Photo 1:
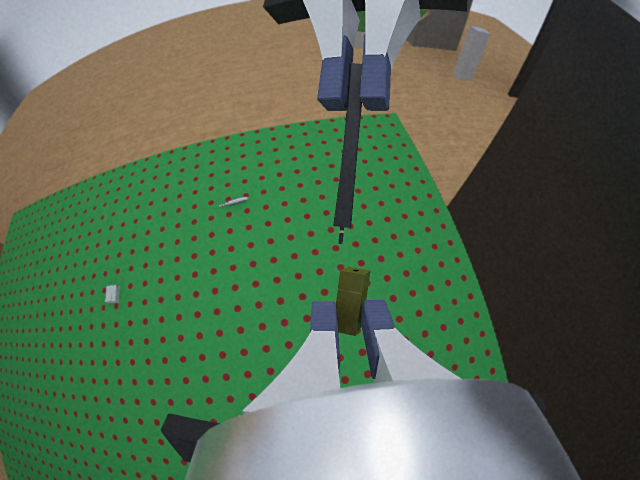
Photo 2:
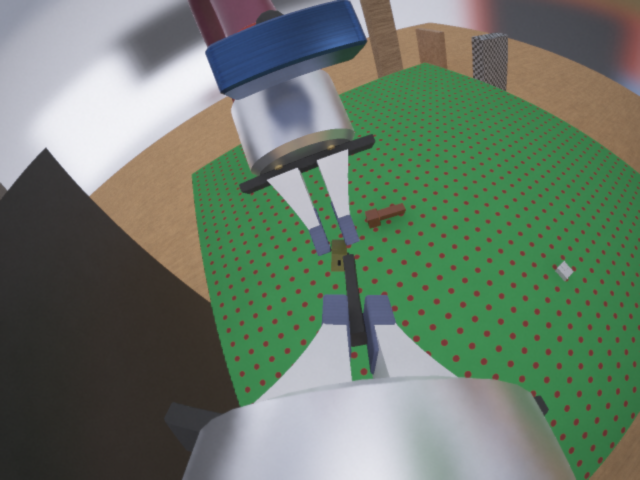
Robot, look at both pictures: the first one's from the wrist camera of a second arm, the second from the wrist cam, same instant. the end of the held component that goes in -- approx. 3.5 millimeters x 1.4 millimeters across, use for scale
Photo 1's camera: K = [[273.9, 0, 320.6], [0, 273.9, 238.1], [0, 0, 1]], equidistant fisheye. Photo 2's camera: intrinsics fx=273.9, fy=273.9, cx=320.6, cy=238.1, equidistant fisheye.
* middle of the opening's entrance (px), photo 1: (355, 270)
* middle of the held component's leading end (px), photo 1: (340, 243)
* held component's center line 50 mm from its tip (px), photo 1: (354, 105)
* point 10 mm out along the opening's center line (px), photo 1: (359, 244)
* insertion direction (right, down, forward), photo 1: [-0.11, 0.99, 0.07]
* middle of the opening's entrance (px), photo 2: (339, 263)
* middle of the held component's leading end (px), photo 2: (348, 255)
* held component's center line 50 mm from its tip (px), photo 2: (355, 310)
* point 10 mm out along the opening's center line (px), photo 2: (339, 270)
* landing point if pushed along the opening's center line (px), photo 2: (347, 247)
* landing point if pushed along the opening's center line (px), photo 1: (336, 272)
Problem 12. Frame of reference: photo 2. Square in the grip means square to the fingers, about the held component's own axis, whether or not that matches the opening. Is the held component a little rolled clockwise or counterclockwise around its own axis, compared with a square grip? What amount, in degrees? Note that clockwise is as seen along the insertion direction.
Can't tell exactly from this view: probably between 17 degrees clockwise and 27 degrees counterclockwise. A closer look or another angle would help.
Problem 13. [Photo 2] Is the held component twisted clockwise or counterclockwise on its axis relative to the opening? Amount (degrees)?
Unclear from this view: somewhere between 8 degrees counterclockwise and 52 degrees counterclockwise. I'd look again from closer, or from another side.
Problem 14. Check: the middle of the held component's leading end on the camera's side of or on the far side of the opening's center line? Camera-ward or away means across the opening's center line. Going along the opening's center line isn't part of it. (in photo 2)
camera's side
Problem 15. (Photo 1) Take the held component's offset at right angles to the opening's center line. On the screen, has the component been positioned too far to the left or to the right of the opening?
It has been positioned too far to the left.
